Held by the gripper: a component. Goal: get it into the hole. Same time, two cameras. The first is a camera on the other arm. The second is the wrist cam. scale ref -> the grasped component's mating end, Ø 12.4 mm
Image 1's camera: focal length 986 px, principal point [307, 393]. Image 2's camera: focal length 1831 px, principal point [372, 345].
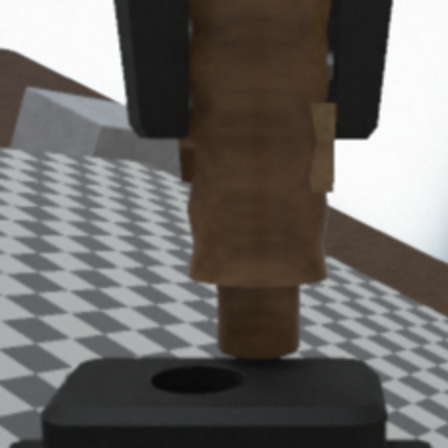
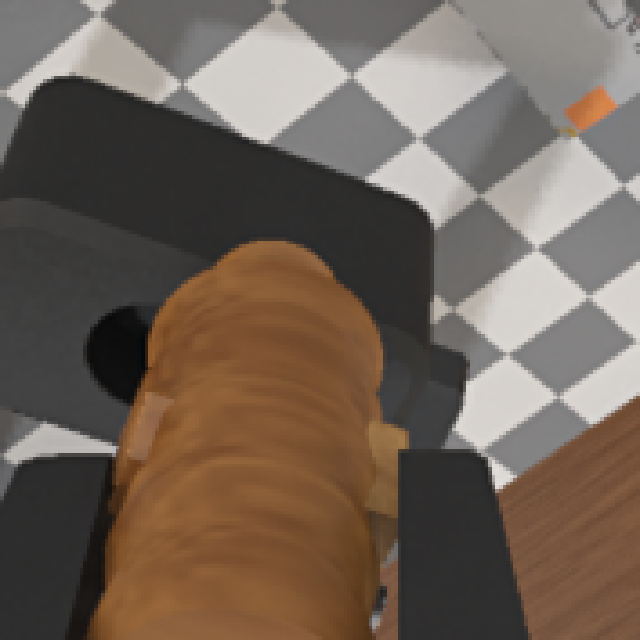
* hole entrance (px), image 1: [198, 378]
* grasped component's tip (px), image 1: [258, 349]
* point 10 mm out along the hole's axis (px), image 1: [195, 308]
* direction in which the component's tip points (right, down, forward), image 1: [-0.01, 0.97, 0.26]
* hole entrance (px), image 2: [153, 359]
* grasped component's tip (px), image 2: [272, 295]
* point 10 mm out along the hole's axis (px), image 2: [137, 424]
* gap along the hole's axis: 0.6 mm
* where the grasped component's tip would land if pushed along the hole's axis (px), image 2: [273, 291]
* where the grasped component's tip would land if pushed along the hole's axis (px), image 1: [258, 353]

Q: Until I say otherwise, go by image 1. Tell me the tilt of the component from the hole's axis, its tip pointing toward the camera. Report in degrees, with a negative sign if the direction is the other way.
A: 4.0

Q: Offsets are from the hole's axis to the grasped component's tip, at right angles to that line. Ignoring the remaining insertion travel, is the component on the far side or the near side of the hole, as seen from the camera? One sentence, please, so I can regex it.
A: It is on the far side.

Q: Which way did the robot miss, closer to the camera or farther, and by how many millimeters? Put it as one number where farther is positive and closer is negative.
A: +11.5 mm

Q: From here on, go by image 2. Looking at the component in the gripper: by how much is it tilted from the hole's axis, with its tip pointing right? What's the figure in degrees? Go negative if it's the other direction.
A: -1.3
